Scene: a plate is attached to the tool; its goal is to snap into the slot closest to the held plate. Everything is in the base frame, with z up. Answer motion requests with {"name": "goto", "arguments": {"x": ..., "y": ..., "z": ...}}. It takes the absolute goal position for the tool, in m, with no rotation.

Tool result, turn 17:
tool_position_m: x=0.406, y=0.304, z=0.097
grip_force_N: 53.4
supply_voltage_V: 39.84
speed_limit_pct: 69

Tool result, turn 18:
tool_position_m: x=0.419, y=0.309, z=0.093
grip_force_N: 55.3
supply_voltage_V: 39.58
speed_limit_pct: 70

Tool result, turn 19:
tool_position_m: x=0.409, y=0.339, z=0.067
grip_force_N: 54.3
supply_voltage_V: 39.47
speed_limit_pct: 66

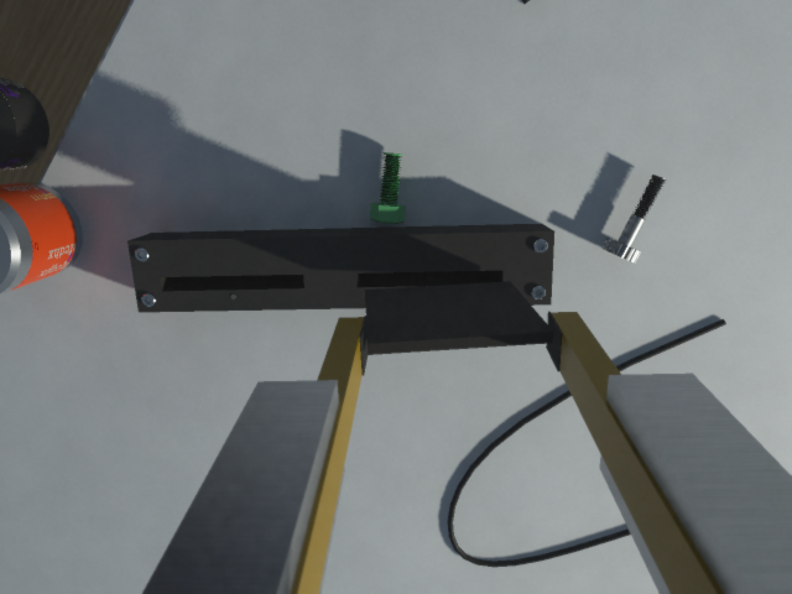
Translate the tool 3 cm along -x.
{"name": "goto", "arguments": {"x": 0.379, "y": 0.339, "z": 0.067}}
